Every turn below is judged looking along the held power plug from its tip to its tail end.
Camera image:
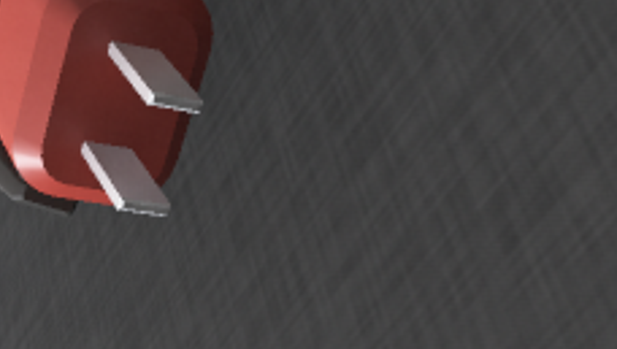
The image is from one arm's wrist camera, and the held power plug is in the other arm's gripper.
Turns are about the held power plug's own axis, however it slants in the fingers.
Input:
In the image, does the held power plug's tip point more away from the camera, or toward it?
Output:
Toward

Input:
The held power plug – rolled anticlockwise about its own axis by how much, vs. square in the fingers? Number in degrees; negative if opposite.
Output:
8
